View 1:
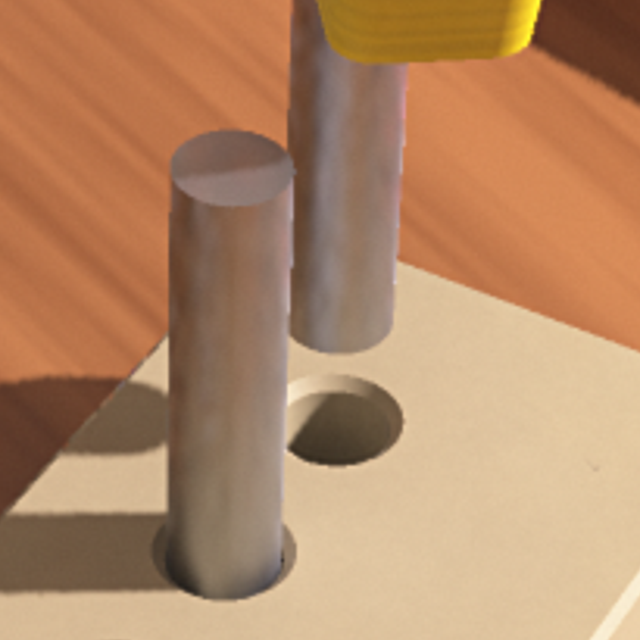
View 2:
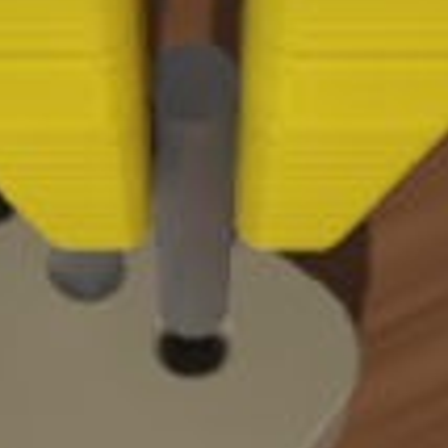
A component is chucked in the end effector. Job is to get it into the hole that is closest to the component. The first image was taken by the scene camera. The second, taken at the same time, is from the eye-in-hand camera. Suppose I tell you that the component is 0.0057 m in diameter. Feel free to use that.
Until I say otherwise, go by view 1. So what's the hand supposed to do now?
It's lined up and straight, so guide it straight in.
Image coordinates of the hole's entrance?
[334, 419]
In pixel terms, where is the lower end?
[337, 318]
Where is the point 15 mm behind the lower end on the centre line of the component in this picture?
[347, 85]
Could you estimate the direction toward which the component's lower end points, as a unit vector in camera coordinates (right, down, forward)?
[-0.12, 0.74, 0.67]
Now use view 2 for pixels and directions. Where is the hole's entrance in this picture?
[193, 339]
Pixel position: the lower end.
[193, 304]
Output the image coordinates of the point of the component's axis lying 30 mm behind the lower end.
[193, 112]
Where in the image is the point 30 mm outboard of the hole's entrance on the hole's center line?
[192, 166]
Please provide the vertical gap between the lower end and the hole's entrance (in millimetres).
7.0 mm
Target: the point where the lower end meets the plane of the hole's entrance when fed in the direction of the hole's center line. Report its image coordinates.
[193, 339]
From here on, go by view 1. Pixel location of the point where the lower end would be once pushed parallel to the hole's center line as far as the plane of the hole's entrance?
[333, 419]
